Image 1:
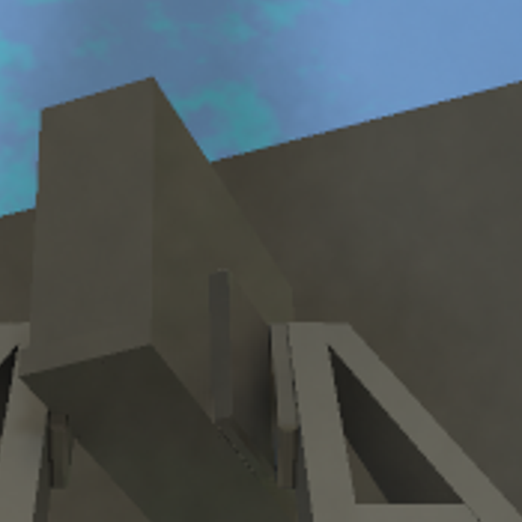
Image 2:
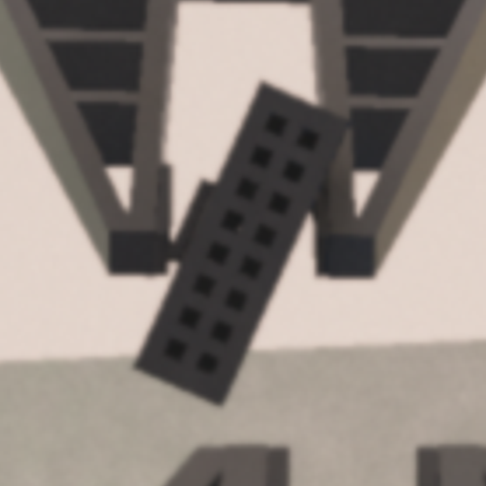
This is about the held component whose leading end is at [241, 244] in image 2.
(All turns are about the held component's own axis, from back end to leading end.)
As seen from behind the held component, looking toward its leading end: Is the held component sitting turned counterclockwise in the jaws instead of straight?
yes
